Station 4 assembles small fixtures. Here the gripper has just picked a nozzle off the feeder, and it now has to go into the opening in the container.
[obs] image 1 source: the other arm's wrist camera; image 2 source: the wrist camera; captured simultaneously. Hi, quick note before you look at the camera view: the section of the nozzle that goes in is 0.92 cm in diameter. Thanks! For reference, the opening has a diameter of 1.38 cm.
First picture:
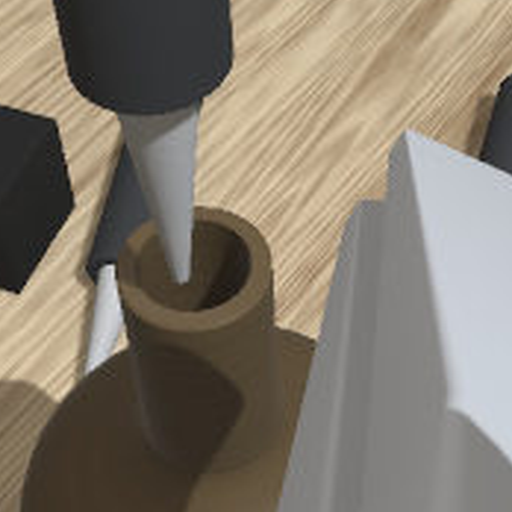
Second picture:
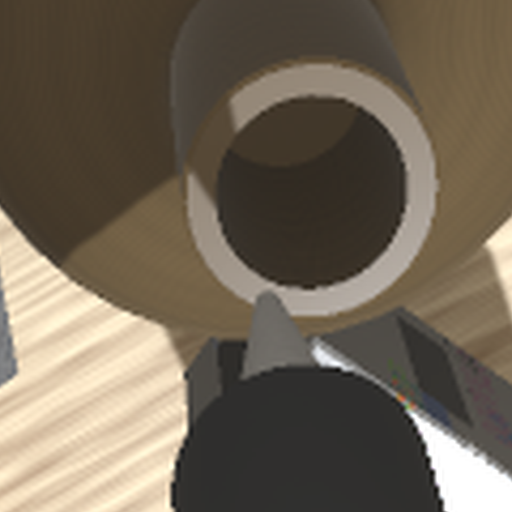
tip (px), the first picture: (181, 276)
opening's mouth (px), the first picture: (193, 264)
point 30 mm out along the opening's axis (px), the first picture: (170, 82)
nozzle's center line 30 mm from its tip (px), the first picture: (154, 83)
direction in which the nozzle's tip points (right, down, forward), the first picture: [0.00, 0.65, 0.76]
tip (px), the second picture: (267, 303)
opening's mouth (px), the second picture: (311, 194)
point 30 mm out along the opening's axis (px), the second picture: (348, 336)
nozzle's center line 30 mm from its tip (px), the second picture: (297, 467)
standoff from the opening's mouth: 6.4 mm
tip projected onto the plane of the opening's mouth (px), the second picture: (262, 275)
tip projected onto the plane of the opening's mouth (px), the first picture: (185, 310)
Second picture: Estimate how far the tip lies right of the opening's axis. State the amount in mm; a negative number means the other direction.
-4.7
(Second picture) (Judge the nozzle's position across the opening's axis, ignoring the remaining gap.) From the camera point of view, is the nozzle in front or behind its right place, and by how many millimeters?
Behind, 4.8 mm
